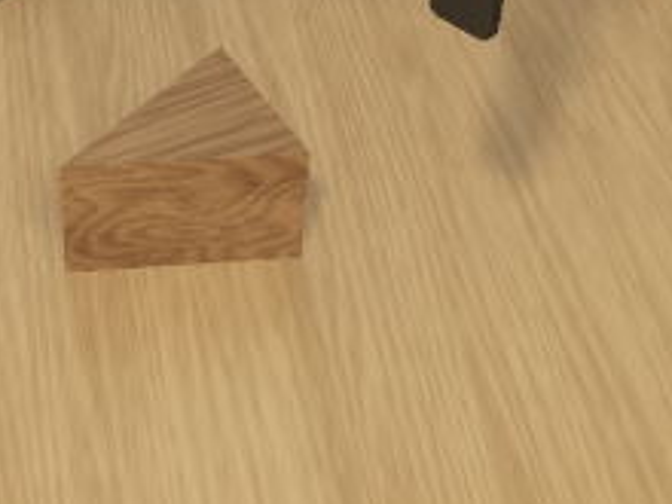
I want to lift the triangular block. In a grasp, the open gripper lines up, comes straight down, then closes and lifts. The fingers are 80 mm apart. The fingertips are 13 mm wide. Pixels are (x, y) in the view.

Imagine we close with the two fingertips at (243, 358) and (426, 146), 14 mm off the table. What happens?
The fingers miss it, and close on air.
